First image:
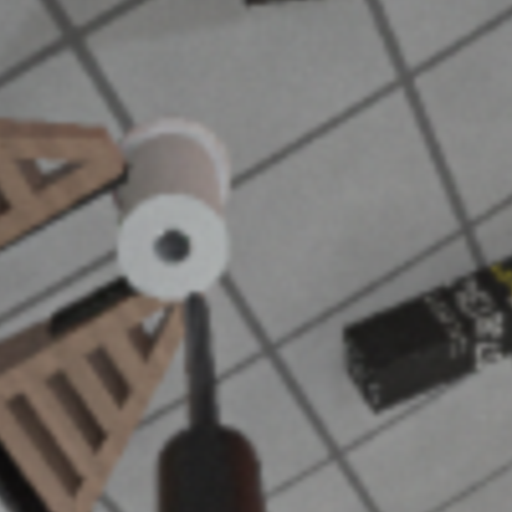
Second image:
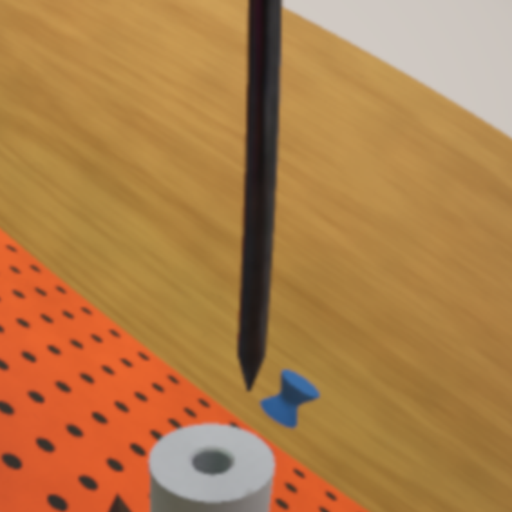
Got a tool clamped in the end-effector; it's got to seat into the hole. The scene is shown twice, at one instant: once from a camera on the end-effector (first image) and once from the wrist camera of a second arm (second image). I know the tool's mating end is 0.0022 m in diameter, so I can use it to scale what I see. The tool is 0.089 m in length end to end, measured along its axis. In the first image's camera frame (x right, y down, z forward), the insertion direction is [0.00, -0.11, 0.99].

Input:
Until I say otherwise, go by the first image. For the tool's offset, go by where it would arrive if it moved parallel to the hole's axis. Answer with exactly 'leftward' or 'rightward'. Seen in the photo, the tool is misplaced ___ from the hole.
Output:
rightward

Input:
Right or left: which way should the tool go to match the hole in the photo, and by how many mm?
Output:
Left, 1.6 mm

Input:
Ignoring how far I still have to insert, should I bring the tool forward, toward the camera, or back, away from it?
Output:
I should bring it forward.

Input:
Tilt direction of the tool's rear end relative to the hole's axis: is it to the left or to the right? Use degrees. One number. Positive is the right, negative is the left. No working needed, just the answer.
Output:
0

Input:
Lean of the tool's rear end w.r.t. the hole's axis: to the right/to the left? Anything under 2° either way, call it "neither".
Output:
neither

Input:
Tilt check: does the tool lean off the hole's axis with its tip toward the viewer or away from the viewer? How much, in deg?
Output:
0°

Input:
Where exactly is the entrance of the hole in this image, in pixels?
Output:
[172, 247]

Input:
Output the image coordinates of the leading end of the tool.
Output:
[194, 292]

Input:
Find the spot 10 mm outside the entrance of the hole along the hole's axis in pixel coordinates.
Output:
[174, 284]

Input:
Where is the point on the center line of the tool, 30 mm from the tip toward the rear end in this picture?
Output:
[206, 443]

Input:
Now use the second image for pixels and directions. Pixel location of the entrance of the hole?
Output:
[211, 460]

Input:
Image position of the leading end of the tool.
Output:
[248, 391]

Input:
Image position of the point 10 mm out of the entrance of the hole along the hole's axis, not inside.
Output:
[216, 353]

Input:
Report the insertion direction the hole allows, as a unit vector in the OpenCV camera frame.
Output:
[0.00, 0.96, 0.27]

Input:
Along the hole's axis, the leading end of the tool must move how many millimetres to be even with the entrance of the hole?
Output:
6.3 mm

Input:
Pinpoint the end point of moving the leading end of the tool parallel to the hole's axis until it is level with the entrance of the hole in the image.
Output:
[243, 455]

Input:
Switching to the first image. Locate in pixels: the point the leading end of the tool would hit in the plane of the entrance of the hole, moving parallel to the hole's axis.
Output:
[192, 268]

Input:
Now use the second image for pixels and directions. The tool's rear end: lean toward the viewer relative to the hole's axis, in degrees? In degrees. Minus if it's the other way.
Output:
0
